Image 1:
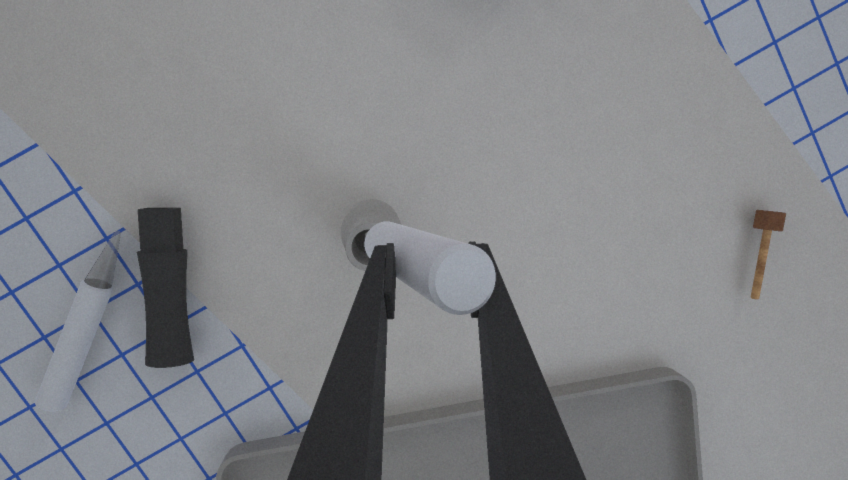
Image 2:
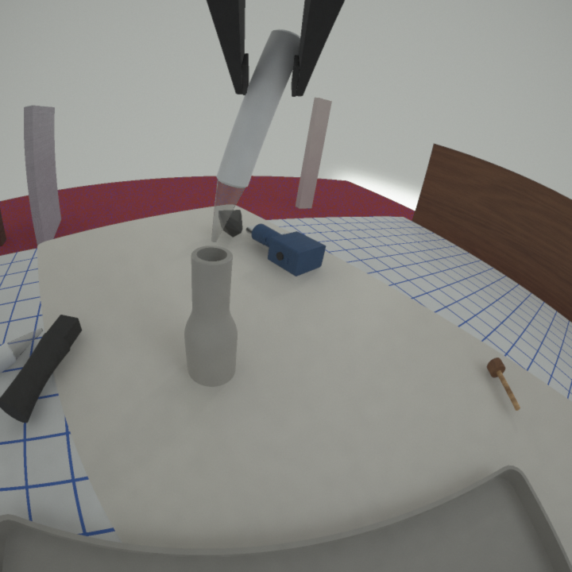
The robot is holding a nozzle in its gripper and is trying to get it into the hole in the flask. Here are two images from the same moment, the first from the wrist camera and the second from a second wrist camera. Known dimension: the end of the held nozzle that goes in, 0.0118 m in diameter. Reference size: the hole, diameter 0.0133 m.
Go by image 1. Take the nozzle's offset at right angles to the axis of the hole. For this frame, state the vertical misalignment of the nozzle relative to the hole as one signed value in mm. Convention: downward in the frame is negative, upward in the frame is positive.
+5.0 mm
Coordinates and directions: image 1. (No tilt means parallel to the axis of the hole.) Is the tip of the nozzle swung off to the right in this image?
No.
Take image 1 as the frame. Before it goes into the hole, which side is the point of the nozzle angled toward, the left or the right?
It's angled toward the left.
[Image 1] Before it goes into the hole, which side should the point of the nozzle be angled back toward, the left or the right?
It should be angled back toward the right.
